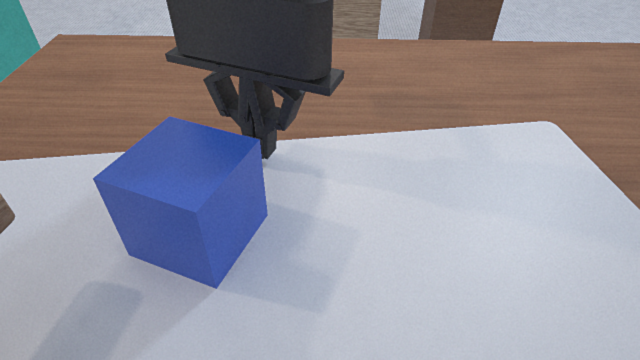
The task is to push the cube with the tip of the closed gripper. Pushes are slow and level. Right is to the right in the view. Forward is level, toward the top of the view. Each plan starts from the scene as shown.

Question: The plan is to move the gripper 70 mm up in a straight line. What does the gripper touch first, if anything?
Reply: Nothing

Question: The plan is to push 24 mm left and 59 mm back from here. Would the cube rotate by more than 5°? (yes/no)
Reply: no

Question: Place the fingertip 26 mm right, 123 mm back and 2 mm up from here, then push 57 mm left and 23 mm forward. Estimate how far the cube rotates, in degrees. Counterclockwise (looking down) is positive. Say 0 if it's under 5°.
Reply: -51
